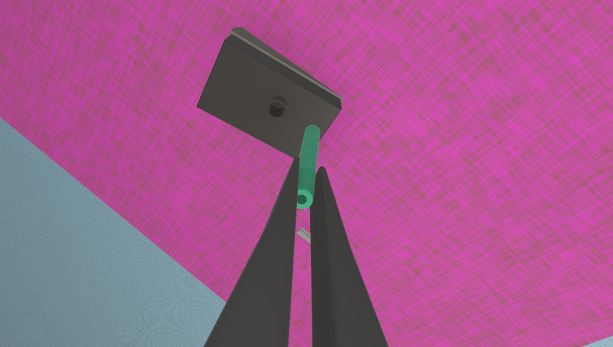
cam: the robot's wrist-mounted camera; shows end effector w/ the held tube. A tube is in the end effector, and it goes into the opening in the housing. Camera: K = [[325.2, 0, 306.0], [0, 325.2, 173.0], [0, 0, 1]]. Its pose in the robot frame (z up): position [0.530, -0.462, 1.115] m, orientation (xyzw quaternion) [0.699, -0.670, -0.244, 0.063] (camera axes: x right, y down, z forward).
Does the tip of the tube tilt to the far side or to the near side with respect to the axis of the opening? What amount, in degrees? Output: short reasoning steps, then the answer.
Tip at x=312, y=132
50 mm back along its center line: x=307, y=161
If it were straight, that would be at x=309, y=168
The difference has a component of 6.1 px to the near side
At about 1.45 px/mm, that's 6.1 / 1.45 = 4.2 mm
Its tail end leans asin(4.2 / 50) = 5° that way, so its tip points to the far side
=> Far side, 5 degrees

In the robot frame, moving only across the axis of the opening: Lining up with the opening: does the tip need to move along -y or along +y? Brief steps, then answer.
Move right ≈ -28.7 mm, along [-0.21, -0.95, -0.23]
Move to the far side ≈ -7.4 mm, along [-0.97, 0.24, -0.08]
y: -28.7 × -0.95 + -7.4 × 0.24 = 25.5 mm
=> +y

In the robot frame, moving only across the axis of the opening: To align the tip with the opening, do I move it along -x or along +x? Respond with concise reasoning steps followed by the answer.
Move right ≈ -28.7 mm, along [-0.21, -0.95, -0.23]
Move to the far side ≈ -7.4 mm, along [-0.97, 0.24, -0.08]
x: -28.7 × -0.21 + -7.4 × -0.97 = 13.2 mm
=> +x

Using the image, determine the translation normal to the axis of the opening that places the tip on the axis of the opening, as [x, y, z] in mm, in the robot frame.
[13.2, 25.5, 7.3]

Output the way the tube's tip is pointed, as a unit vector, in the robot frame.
[0.04, 0.18, -0.98]

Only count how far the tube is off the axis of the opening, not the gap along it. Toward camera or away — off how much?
7.4 mm away from the camera.

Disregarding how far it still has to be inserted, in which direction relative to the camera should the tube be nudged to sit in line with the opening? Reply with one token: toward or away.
toward

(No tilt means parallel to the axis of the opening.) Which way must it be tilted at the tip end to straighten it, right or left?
left

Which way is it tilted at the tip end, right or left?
right

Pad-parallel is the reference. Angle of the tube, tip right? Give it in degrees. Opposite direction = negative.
+4

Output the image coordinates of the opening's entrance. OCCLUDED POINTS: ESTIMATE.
x=276, y=109

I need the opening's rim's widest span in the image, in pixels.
17 px

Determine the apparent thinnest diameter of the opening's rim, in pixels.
15 px

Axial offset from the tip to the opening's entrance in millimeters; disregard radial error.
10.0 mm

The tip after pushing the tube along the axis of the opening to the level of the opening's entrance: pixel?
x=312, y=126
